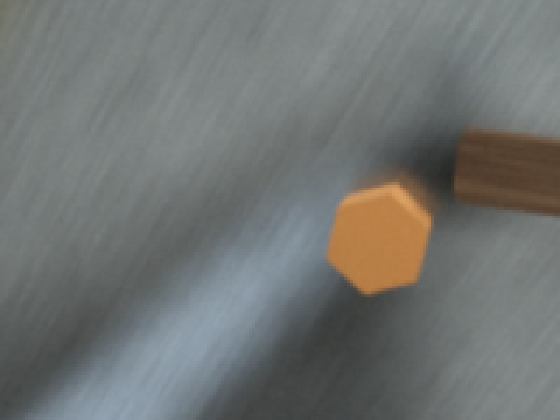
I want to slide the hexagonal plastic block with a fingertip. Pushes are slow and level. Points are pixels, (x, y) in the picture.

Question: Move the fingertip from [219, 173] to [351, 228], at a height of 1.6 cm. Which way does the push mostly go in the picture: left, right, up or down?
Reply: right

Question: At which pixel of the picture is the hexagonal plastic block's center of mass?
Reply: [380, 237]

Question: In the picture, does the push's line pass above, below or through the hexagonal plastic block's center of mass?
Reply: Through it

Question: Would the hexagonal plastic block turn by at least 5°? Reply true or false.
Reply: false
